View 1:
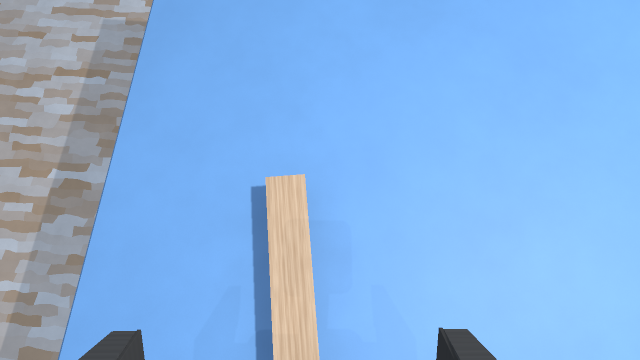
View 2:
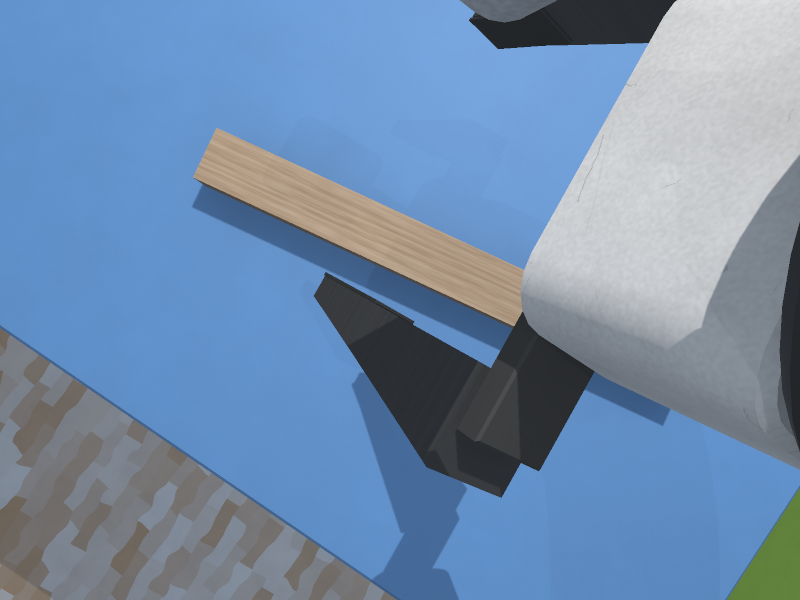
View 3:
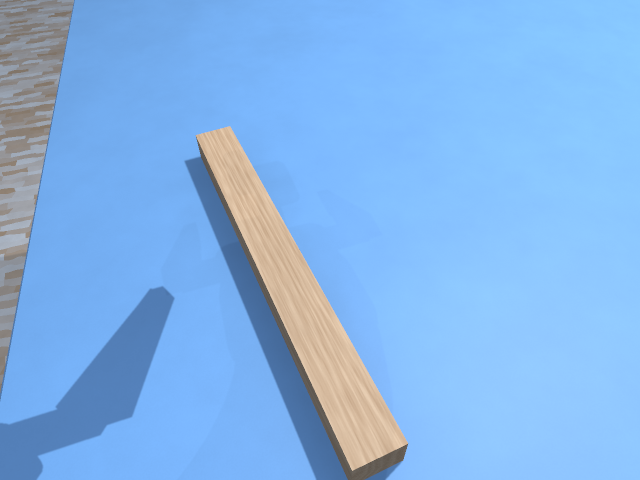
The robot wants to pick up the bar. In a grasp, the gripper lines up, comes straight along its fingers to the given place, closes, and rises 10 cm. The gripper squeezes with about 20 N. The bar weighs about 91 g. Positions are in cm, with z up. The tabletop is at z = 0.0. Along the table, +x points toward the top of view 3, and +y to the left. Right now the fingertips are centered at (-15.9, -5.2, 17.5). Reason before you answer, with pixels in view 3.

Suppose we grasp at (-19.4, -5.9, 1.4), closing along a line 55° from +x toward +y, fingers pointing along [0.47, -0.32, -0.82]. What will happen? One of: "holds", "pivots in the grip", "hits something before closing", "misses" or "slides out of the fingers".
Open fingertips: (229, 242) and (331, 297)
Their height above the table: 1.4 cm
Way in: a finger hits the bar at (318, 305).
Answer: hits something before closing
